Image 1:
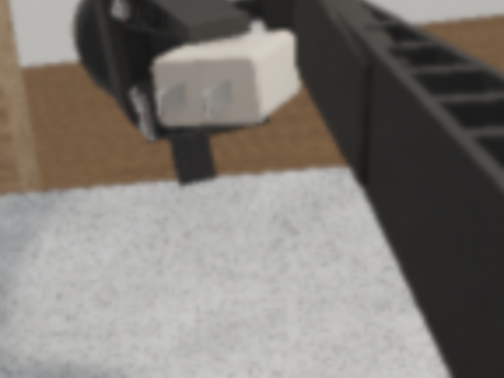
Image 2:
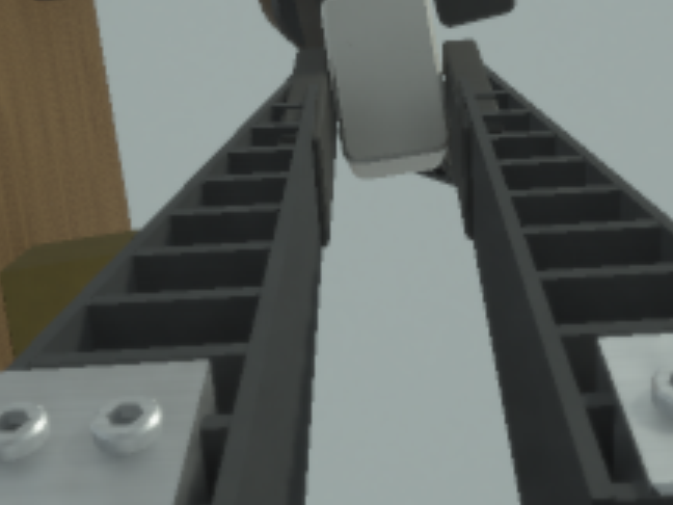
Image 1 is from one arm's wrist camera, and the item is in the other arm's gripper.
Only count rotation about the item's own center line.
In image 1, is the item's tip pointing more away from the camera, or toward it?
toward
